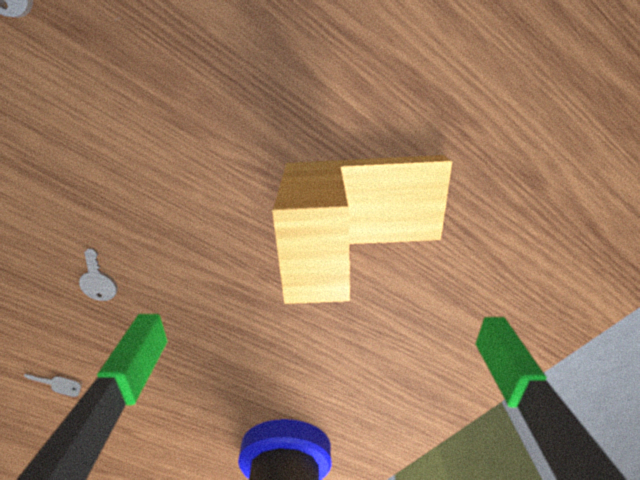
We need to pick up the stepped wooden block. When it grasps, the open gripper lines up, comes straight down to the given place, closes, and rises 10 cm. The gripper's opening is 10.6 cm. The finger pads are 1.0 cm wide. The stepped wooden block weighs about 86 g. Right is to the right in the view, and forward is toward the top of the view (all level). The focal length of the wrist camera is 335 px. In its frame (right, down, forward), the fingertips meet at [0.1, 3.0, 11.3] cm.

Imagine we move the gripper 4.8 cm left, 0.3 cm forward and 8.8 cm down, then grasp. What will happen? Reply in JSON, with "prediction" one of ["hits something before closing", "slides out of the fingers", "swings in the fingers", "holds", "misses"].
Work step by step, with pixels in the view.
Open fingertips: [139, 210] and [328, 212]
Their height above the table: 2.1 cm
Way in: a finger hits the stepped wooden block at [335, 256].
Answer: {"prediction": "hits something before closing"}
